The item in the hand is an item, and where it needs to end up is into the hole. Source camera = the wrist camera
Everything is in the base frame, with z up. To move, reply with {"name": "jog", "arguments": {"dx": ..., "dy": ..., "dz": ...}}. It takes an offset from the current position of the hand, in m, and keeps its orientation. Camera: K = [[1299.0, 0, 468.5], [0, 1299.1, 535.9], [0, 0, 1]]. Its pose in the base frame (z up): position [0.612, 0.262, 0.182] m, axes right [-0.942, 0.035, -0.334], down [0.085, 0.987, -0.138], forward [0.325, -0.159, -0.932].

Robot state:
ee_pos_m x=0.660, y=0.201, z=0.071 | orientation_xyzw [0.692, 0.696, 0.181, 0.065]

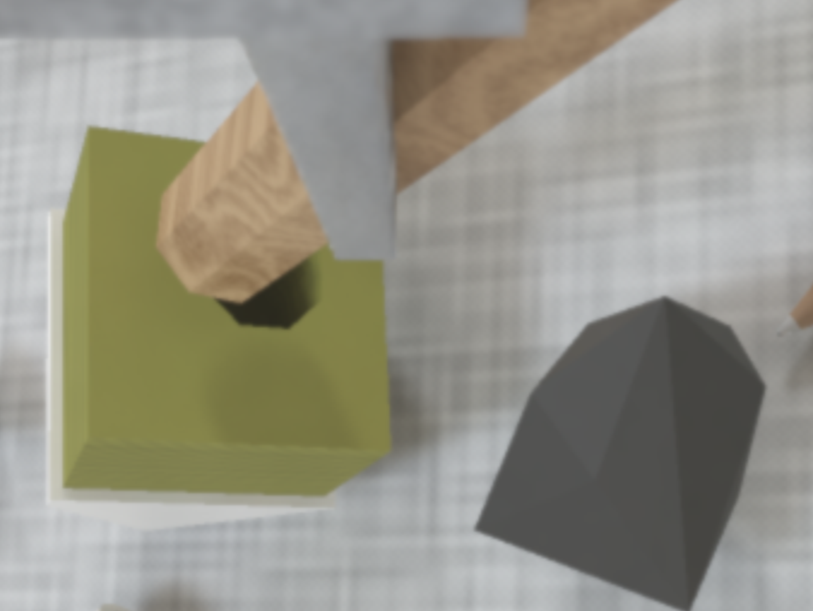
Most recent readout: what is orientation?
[0.692, 0.696, 0.181, 0.065]
